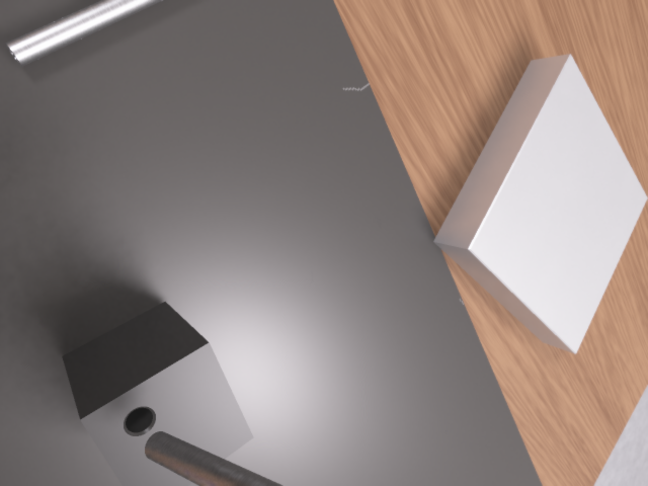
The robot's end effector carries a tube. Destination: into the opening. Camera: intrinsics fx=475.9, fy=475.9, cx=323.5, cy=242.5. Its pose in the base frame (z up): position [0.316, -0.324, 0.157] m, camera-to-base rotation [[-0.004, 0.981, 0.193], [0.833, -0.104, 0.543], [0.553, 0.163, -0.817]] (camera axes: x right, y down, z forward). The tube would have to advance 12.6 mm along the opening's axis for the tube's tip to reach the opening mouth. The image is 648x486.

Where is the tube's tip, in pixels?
x=157, y=445
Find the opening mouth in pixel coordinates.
x=140, y=421
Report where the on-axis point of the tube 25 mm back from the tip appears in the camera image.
x=227, y=480
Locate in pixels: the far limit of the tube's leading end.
x=162, y=455
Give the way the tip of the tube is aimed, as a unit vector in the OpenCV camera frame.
[-0.77, 0.00, 0.63]
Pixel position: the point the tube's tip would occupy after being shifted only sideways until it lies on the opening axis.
x=153, y=447
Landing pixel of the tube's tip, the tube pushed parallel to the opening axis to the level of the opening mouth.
x=143, y=419
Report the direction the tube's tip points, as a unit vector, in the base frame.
[0.13, -0.30, -0.95]
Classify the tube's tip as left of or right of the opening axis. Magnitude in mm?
right, 0.9 mm
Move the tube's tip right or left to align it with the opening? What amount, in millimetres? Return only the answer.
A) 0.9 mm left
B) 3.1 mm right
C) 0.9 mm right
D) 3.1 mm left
A
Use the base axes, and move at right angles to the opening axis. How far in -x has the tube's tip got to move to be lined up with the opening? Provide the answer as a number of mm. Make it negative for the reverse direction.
-0.1
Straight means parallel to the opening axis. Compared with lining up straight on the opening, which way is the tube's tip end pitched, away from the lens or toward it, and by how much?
Away from the lens, 2°
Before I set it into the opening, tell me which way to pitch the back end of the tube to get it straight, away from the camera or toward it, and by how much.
Away from the camera by 2°
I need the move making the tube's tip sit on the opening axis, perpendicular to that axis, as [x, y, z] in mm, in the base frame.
[0.1, -0.9, 0.0]
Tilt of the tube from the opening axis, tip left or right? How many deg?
left, 19°
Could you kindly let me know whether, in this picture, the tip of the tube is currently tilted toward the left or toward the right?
The tip is tilted toward the left.
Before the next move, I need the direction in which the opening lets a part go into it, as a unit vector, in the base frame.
[0.00, 0.00, -1.00]
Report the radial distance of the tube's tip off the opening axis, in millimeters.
0.9 mm
